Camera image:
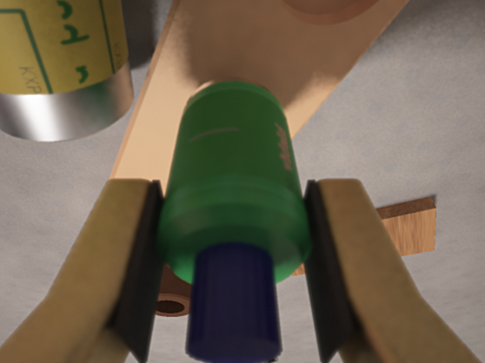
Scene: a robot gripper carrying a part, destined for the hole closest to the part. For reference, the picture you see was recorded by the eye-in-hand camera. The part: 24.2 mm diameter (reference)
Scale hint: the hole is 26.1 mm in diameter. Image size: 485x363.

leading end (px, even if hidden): [233, 122]
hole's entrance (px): [232, 120]
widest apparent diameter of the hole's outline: 97 px
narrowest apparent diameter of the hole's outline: 78 px
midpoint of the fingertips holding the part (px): [233, 203]
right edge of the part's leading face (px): [276, 122]
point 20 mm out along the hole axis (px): [232, 173]
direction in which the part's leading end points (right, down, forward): [0.00, -0.68, 0.73]
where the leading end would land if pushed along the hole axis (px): [233, 100]
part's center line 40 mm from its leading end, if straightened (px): [233, 293]
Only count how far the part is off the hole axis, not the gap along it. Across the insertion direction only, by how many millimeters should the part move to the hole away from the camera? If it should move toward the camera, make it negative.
+6.4 mm
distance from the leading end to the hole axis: 0.64 cm
